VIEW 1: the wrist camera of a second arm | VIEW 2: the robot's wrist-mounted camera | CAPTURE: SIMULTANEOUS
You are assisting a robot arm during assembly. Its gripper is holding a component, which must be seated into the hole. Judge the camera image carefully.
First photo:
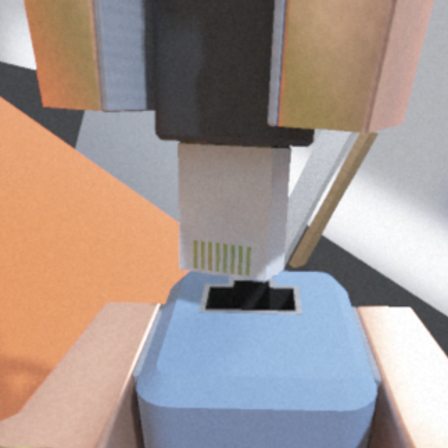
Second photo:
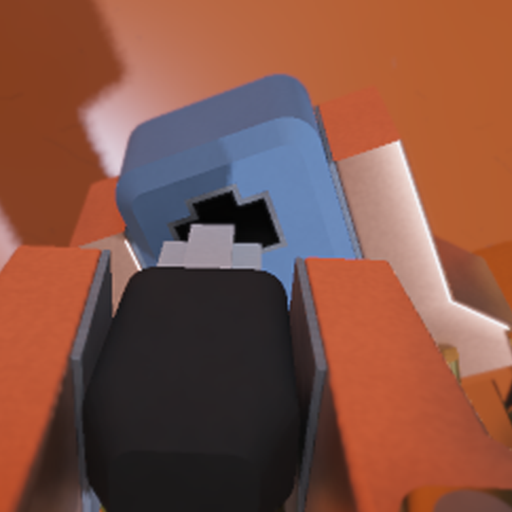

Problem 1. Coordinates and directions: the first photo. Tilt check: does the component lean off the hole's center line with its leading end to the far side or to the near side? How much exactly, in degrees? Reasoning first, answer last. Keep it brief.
If it were straight, the component would be seen about 66° from end-on
It's seen about 76° from end-on
Its rear end leans 76 - 66 = 10° to the far side, so its leading end points to the near side
=> 10° to the near side

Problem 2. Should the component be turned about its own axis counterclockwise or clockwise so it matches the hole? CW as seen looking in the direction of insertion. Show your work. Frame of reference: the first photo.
Across its leading end, its midline runs from (191, 265) to (274, 276)
Matched to the hole, that would run from (186, 268) to (277, 272)
So it's rolled about 21° clockwise
=> Counterclockwise

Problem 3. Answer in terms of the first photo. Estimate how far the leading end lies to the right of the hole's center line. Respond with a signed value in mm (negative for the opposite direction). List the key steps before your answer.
Leading end at (232, 270), hole at (251, 298)
Gap along the axis ≈ 4.5 mm
Pushed straight in, it lands at (232, 302)
Its miss has a component of 18.6 px left
Scale that way ≈ 7.48 px/mm
Offset = 18.6 / 7.48 = 2.5 mm
=> -2.5

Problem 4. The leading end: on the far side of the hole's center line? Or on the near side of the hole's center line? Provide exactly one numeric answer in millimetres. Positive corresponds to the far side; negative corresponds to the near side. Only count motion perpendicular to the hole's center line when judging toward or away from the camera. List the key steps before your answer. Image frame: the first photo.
The first photo: leading end at (232, 270), hole at (251, 298)
The second photo: leading end at (212, 267), hole at (227, 234)
Let g be the gap along the axis, d the offset away from the first photo's camera, and s the offset to the right in the first photo
s ≈ -2.5 mm
In the first photo it looks 3.5 mm out along the axis: 0.89 g + 0.46 d + 0.01 s = 3.5
In the second photo it looks 3.9 mm out along the axis: 0.51 g - 0.8 d - 0.31 s = 3.9
Solving: g = 4.5 mm, d = -1.0 mm
=> -1.0

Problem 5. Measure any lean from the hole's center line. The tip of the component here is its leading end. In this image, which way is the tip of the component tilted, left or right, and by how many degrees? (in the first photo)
Left, 2 degrees

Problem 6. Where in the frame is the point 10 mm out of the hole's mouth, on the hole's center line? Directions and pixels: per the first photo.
(251, 226)

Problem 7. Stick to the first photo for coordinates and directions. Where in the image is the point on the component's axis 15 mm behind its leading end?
(235, 143)

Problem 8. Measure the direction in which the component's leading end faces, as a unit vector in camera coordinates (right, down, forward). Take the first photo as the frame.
[-0.04, 0.92, 0.38]

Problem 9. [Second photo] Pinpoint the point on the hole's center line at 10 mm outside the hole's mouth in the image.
(228, 279)

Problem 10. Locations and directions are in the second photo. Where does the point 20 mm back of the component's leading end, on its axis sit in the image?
(202, 345)

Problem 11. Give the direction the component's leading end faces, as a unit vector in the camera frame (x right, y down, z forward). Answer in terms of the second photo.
[0.06, -0.46, 0.89]

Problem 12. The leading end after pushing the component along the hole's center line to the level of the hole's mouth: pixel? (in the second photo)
(212, 247)
